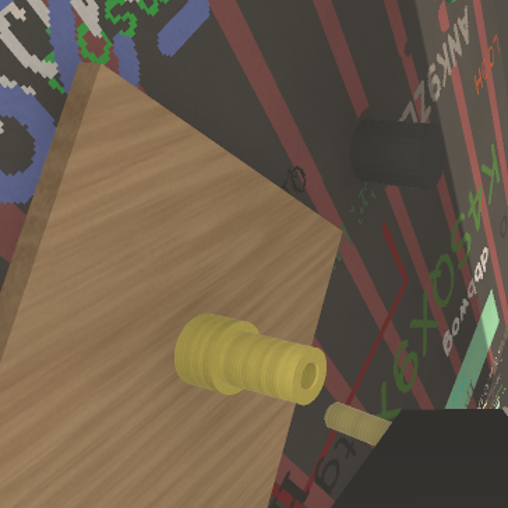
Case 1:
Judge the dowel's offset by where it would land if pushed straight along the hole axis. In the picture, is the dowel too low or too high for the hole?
It's too low in the picture.

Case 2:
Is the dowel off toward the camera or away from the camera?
toward the camera

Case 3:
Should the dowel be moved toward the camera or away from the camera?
away from the camera

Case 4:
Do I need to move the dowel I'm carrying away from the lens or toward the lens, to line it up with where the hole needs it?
I need to move it away from the lens.

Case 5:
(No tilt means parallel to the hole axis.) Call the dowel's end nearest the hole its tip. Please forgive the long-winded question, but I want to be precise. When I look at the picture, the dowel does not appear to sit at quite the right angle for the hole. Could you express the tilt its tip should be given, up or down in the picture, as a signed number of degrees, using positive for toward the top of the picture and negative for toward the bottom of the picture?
-5.2°

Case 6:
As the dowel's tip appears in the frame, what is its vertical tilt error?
Tip tilted up
